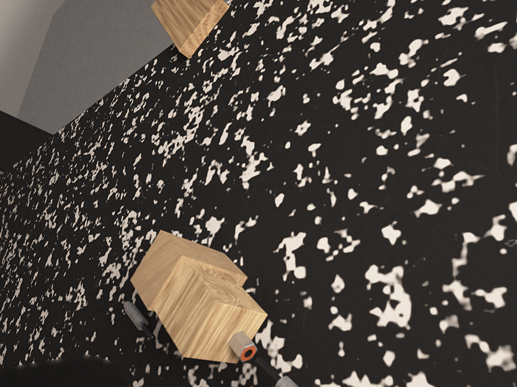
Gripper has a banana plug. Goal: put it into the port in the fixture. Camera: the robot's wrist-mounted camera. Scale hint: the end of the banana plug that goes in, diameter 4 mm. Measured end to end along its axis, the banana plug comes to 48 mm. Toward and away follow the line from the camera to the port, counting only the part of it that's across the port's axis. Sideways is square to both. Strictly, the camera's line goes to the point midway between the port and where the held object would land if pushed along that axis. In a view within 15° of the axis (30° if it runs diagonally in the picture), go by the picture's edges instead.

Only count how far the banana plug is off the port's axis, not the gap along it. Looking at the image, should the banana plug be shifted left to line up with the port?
Yes
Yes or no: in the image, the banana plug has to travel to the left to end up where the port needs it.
Yes
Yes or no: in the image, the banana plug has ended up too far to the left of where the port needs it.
No
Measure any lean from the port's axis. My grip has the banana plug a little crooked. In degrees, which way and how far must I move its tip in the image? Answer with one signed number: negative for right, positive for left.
-6°
